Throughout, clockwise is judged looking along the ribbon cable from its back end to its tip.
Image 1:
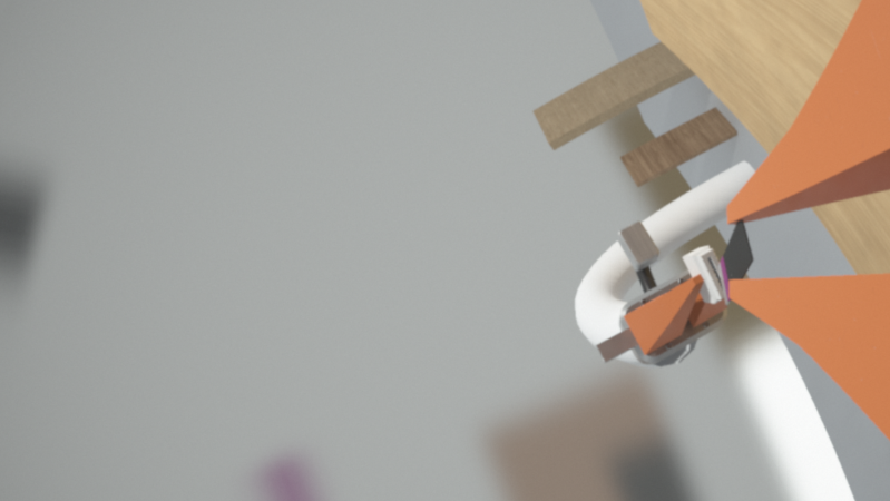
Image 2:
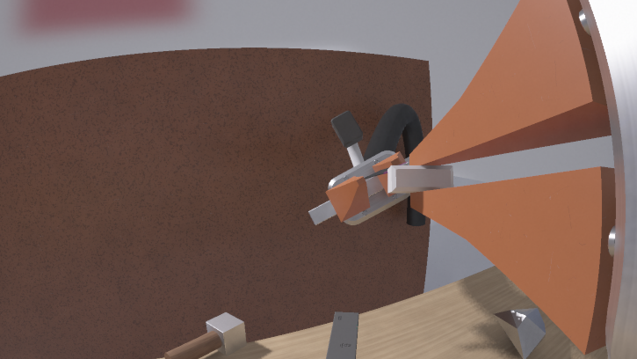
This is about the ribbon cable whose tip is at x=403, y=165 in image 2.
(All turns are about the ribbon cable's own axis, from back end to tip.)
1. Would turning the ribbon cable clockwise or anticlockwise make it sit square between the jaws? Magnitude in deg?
clockwise, 5.7°

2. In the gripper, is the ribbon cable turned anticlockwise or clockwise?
anticlockwise

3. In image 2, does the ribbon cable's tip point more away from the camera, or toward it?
toward
